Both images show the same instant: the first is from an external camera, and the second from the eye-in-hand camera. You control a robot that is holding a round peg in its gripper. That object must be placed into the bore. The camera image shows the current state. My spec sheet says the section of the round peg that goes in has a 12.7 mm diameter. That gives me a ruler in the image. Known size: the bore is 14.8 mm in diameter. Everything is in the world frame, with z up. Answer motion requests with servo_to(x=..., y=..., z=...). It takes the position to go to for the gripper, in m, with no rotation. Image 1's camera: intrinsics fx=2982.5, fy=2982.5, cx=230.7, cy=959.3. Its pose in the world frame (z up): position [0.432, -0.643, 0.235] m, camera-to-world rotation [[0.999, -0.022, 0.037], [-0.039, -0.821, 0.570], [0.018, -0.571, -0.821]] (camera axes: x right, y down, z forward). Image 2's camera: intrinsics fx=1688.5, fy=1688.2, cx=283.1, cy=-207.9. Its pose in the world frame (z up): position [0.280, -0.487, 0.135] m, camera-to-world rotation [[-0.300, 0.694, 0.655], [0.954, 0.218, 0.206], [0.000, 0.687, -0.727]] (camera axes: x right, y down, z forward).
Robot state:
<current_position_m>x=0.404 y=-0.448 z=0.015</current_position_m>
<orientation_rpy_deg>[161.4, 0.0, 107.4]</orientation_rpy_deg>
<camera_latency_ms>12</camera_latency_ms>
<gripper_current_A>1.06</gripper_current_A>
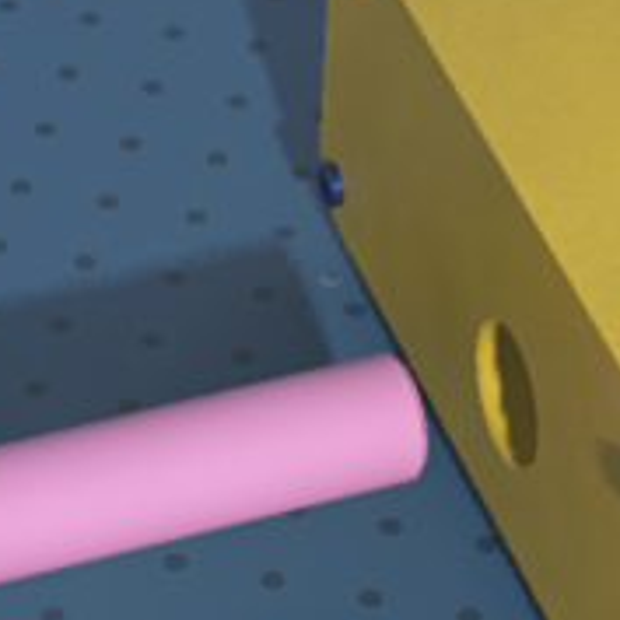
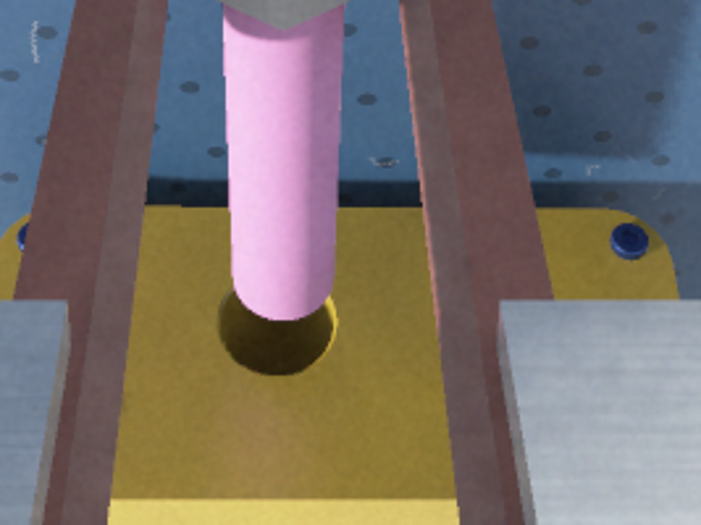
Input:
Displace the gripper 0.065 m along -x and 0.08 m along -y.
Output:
servo_to(x=0.339, y=-0.528, z=0.015)
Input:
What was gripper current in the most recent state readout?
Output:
1.06 A
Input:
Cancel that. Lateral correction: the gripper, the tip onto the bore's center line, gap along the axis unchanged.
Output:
servo_to(x=0.404, y=-0.449, z=0.015)
